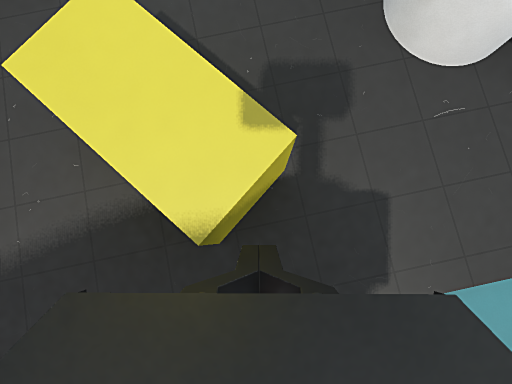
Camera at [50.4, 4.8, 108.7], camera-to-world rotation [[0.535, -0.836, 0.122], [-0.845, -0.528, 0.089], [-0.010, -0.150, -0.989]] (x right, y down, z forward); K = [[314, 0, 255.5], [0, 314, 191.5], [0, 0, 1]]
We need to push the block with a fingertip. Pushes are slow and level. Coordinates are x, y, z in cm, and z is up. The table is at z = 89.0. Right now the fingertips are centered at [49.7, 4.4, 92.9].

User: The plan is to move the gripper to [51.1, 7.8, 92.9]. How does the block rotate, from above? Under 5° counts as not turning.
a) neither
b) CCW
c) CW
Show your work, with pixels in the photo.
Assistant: The push goes from [259, 256] to [217, 195].
In the photo, it goes mostly up.
The center of mass is at [168, 126]. Projected to the push's height, it's at [165, 123].
The push's line passes through the center of mass.
Pushing up, through the center of mass, slides it with almost no turn.
Answer: a
